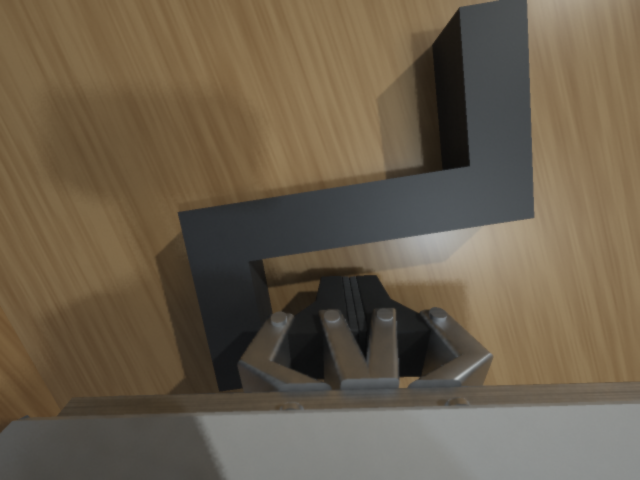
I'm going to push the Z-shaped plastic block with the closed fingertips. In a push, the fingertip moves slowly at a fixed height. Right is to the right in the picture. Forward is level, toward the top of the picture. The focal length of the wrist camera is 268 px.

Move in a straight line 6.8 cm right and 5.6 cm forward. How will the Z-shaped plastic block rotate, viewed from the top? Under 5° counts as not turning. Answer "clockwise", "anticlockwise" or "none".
anticlockwise
